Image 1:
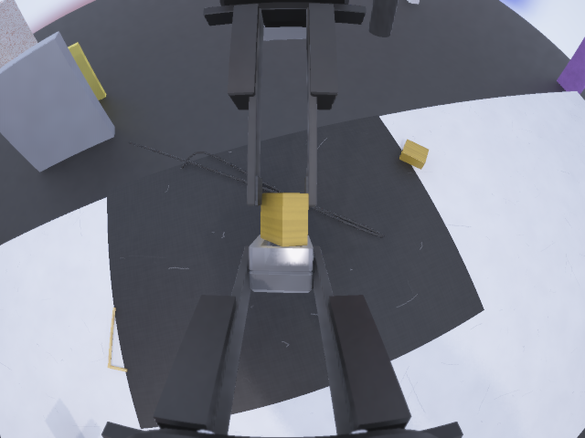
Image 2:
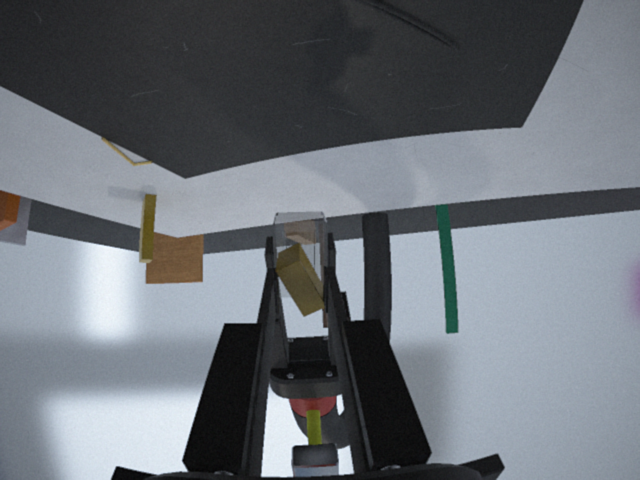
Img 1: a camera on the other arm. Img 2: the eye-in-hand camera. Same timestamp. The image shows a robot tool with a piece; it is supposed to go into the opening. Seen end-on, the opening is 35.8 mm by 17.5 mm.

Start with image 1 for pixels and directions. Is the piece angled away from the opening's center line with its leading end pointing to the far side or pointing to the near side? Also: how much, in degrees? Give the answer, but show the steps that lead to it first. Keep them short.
If it were straight, the piece would be seen about 81° from end-on
It's seen about 81° from end-on
Its rear end leans 81 - 81 = 0°
Answer: 0°
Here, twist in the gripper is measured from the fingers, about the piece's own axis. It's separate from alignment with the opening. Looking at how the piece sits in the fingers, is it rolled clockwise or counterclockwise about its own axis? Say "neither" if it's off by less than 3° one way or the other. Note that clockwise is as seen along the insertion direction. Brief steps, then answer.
Across its leading end, its midline runs from x=270, y=242 to x=293, y=240
Square in the fingers, that would run from x=269, y=241 to x=295, y=241
So it's rolled about 26° counterclockwise
Answer: Counterclockwise
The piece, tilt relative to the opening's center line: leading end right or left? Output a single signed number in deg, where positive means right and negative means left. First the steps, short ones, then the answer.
Leading end at x=282, y=241
20 mm back along its center line: x=282, y=206
If it were straight, that would be at x=282, y=206
The difference has a component of 0.0 px right
At about 1.79 px/mm, that's 0.0 / 1.79 = 0.0 mm
Its rear end leans asin(0.0 / 20) = 0° that way
Answer: 0
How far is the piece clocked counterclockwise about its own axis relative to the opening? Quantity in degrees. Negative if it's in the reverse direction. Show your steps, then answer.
Across its leading end, its midline runs from x=270, y=242 to x=293, y=240
Matched to the opening, that would run from x=269, y=241 to x=295, y=241
So it's rolled about 26° counterclockwise
Answer: 26
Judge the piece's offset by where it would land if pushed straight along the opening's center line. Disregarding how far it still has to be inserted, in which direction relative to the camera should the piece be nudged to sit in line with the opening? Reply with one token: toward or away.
away
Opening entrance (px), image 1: x=282, y=240
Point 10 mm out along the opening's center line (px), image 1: x=282, y=223
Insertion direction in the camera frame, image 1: [-0.01, 1.00, 0.09]
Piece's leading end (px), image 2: x=301, y=269
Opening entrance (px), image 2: x=300, y=261
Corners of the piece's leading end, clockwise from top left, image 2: x=278, y=252, x=299, y=242, x=323, y=284, x=302, y=294
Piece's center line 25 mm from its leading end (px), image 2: x=301, y=288
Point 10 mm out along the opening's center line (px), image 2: x=301, y=267
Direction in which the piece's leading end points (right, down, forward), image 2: [-0.04, -0.35, 0.94]
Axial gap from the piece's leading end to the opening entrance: 0.2 mm
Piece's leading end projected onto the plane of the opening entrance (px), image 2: x=301, y=269
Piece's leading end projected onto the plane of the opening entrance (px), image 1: x=282, y=241
